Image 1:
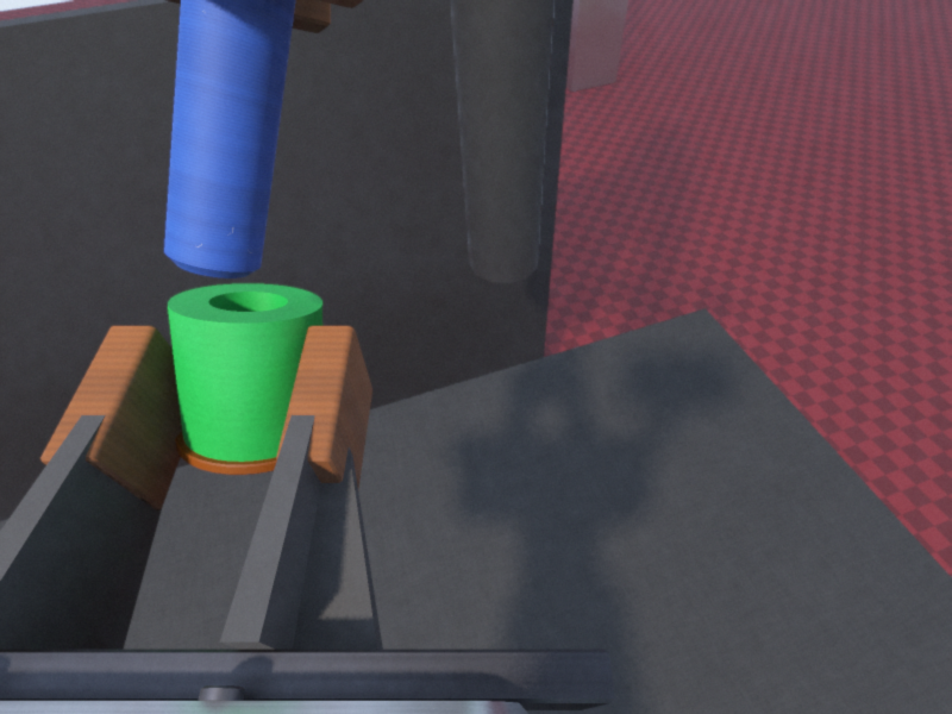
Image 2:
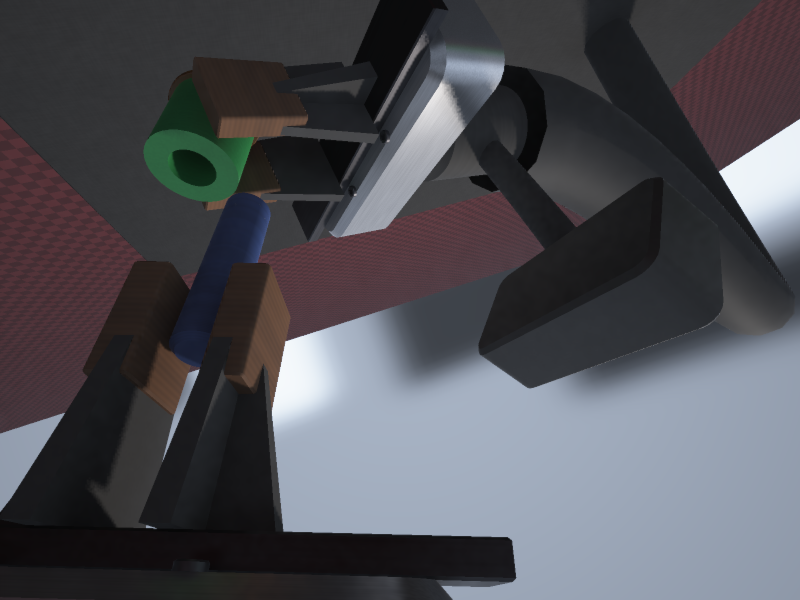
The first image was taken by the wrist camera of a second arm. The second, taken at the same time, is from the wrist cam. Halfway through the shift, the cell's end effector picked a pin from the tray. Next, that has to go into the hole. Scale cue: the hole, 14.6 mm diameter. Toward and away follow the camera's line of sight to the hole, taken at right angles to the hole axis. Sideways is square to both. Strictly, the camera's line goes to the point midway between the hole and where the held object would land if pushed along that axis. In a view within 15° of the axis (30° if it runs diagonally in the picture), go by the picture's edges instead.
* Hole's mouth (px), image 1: x=249, y=301
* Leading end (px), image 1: x=213, y=267
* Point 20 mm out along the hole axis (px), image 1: x=243, y=197
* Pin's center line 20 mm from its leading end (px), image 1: x=226, y=135
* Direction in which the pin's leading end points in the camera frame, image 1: [-0.26, 0.91, 0.33]
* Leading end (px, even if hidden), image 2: x=249, y=208
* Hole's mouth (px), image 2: x=192, y=168
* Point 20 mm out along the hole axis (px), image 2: x=172, y=213
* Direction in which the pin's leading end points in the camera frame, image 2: [-0.03, -0.73, 0.68]
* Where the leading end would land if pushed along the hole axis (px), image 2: x=256, y=184
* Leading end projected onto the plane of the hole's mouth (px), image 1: x=219, y=333
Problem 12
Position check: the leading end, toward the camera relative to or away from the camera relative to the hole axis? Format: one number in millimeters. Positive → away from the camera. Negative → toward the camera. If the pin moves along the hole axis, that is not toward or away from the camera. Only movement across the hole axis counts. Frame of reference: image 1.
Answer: -19.1
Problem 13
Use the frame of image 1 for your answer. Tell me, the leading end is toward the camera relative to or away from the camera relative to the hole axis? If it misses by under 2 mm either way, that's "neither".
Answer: Toward
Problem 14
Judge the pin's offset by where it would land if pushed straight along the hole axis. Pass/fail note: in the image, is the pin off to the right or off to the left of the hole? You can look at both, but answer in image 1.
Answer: Off to the left
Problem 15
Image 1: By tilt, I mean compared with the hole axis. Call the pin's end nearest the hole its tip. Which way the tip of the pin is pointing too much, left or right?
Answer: It points too much to the left.
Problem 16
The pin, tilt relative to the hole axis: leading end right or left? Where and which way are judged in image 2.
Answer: Right
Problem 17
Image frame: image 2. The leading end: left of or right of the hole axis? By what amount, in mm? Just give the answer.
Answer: Right, 19.2 mm
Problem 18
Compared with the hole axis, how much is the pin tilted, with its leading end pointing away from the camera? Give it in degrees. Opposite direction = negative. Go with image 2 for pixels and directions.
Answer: 9
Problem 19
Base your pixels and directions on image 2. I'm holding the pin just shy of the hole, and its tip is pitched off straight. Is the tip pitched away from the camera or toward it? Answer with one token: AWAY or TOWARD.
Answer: AWAY
